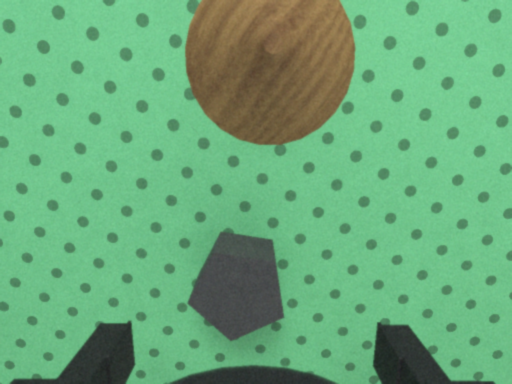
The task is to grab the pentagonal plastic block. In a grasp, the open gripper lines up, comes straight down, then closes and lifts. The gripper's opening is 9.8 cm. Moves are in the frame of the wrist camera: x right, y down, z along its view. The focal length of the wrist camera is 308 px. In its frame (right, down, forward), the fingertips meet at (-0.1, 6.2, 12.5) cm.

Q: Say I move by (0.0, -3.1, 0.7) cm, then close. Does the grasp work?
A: No.

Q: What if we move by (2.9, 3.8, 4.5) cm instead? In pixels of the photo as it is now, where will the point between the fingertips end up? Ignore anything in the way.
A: (307, 371)

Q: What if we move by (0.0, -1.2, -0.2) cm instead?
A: (254, 314)

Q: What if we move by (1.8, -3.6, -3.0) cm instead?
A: (310, 275)

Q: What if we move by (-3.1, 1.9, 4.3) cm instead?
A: (197, 338)

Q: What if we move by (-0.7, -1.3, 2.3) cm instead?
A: (239, 293)
